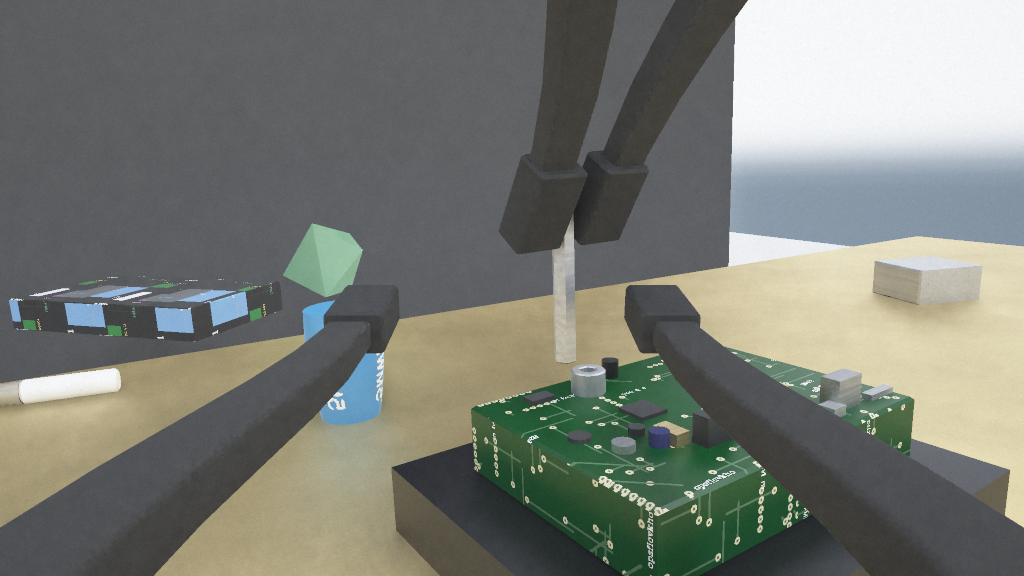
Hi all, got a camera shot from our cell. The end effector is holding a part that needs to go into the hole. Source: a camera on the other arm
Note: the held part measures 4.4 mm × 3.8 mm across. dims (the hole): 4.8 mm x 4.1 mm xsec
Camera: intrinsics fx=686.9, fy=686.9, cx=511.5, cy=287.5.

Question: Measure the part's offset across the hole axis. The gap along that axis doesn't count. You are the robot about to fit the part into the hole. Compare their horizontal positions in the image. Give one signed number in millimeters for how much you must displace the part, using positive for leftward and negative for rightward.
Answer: -5.0 mm
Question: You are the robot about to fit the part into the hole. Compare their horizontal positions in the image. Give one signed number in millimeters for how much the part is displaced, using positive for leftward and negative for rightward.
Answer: +5.0 mm
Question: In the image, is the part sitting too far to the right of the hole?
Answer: No
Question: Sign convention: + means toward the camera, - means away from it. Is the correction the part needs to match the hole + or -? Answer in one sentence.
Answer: The correction is -.
